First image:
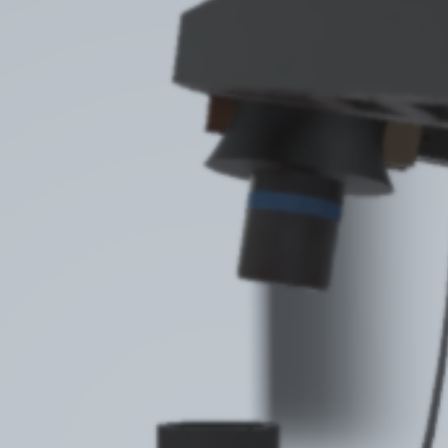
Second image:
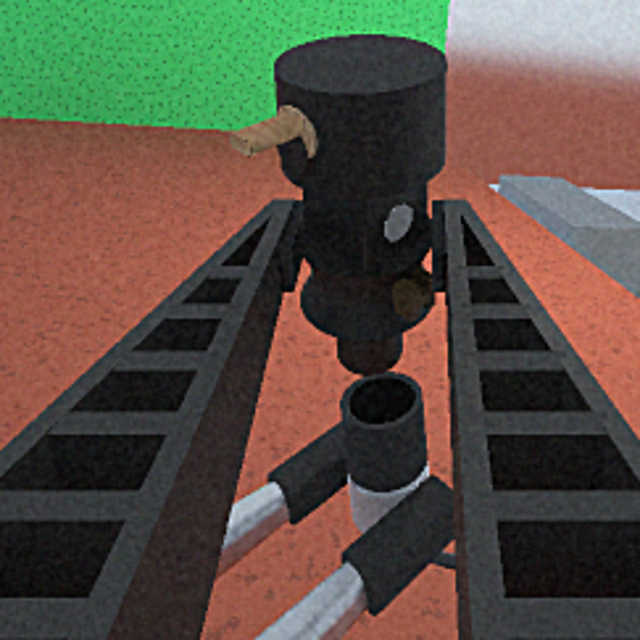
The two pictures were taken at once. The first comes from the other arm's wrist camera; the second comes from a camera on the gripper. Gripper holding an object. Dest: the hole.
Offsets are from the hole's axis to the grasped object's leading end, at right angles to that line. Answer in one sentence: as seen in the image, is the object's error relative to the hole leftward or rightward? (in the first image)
Its error is rightward.
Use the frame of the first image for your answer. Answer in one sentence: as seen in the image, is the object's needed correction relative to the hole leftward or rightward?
Its needed correction is leftward.
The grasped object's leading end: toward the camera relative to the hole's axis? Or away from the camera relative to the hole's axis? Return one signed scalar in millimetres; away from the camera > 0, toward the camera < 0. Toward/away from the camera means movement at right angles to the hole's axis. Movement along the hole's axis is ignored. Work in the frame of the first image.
-7.1
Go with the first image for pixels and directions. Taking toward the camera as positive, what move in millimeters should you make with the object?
-7.1 mm
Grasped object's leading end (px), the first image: x=282, y=285
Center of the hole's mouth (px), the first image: x=218, y=424
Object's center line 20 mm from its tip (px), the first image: x=307, y=120
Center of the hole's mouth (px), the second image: x=381, y=398
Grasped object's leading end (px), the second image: x=370, y=352
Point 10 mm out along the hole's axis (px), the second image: x=377, y=354
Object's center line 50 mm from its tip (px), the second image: x=362, y=98
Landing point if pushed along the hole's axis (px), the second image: x=378, y=439
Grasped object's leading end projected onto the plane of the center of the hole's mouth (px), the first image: x=281, y=428
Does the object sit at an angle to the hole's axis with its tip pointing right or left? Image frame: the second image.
Left
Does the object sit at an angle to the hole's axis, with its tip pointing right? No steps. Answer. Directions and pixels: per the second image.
No
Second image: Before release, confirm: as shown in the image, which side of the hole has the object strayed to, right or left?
Left
